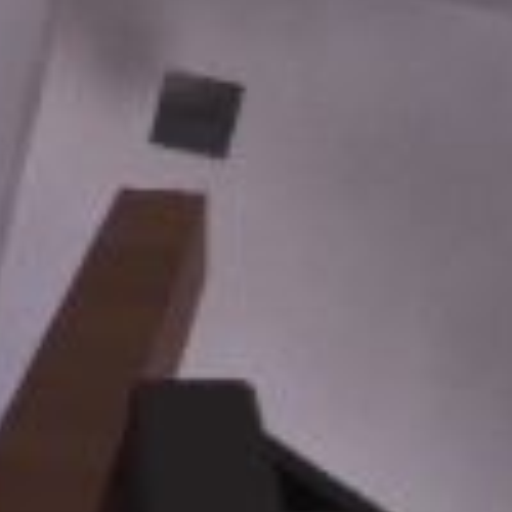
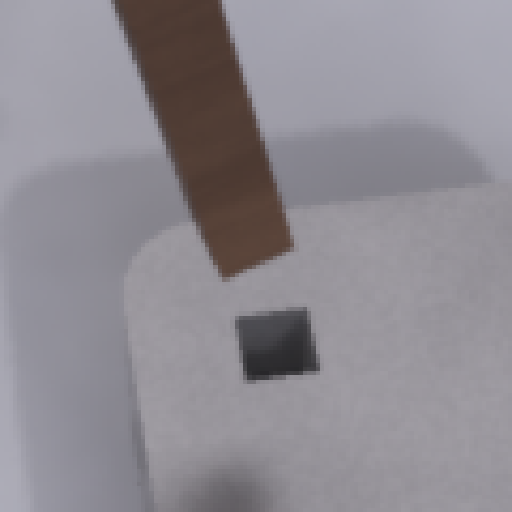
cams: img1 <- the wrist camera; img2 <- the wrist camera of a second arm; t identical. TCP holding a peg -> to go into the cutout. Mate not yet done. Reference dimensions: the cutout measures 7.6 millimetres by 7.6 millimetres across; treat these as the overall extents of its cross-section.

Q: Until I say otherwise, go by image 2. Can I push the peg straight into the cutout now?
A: Not yet. Swing the peg's back end 10° right and 2° farther from the camera, pivoting on its tip. Roll it 13° clockwise, as seen from its back end. Shift the peg 0.35 cm right and 0.41 cm farther from the camera. Then guide it straight in.
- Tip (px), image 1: [163, 232]
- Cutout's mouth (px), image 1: [196, 114]
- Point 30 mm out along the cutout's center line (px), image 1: [227, 219]
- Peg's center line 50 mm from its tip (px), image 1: [59, 493]
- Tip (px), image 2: [244, 234]
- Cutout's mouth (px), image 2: [276, 344]
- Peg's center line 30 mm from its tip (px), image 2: [179, 42]
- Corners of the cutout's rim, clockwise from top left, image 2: [233, 317], [307, 307], [320, 371], [245, 382]
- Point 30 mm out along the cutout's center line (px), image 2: [285, 177]
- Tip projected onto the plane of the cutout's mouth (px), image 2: [240, 378]
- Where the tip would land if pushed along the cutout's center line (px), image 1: [144, 137]
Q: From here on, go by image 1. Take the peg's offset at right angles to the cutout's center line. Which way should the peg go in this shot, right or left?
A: It should go right.
